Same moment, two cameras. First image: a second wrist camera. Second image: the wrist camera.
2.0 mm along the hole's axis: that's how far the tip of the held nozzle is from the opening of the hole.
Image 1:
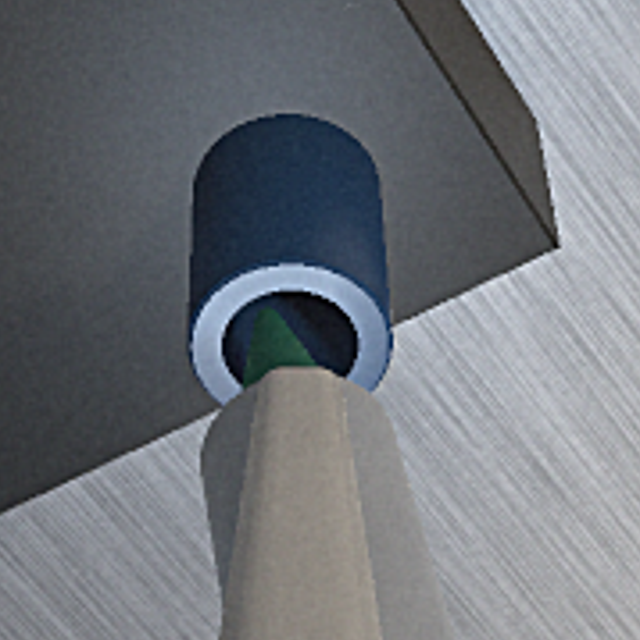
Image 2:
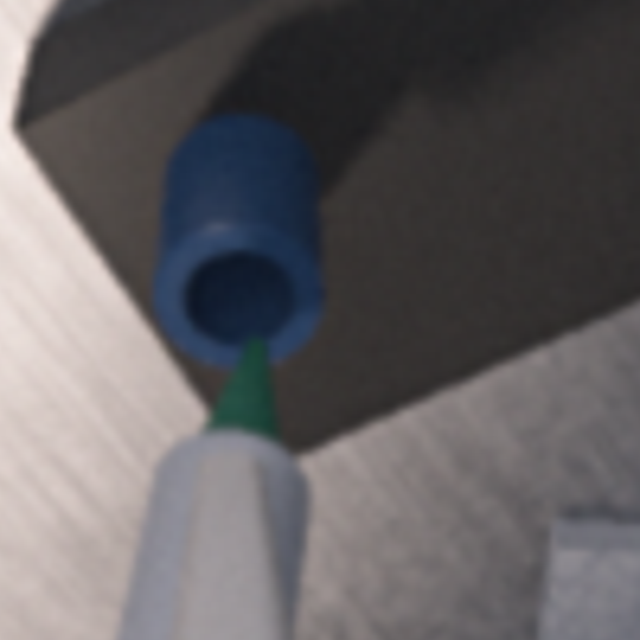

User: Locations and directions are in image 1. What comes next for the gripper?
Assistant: Swing the held nozzle's rear end 6.3° to the left and 5.8° further from the camera, pivoting on its leading end. Shift the held nozzle 1.8 mm to the right and 4.3 mm further from the camera. Then push it straight in.
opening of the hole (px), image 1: (290, 346)
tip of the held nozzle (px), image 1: (267, 318)
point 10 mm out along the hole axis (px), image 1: (291, 421)
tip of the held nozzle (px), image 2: (257, 346)
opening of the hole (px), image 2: (239, 299)
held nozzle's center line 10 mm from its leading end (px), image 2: (245, 414)
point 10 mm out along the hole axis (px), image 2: (237, 356)
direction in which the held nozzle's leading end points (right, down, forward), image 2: [0.12, -0.52, 0.84]
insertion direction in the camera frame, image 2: [0.02, -0.44, 0.90]
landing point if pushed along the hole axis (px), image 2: (257, 335)
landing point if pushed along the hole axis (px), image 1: (267, 304)

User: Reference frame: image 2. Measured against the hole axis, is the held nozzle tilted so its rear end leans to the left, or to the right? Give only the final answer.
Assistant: left

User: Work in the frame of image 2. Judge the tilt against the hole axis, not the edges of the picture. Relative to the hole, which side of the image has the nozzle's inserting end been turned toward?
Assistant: Right
